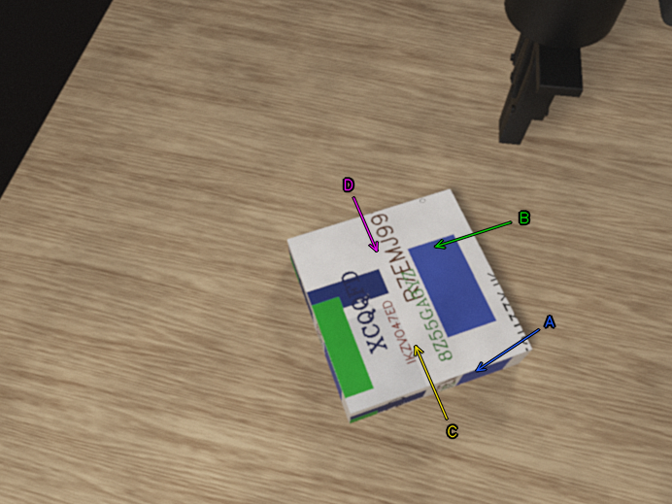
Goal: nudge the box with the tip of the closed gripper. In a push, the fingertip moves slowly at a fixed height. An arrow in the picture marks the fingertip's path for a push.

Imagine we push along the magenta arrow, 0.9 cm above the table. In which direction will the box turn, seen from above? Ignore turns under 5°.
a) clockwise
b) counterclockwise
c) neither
c
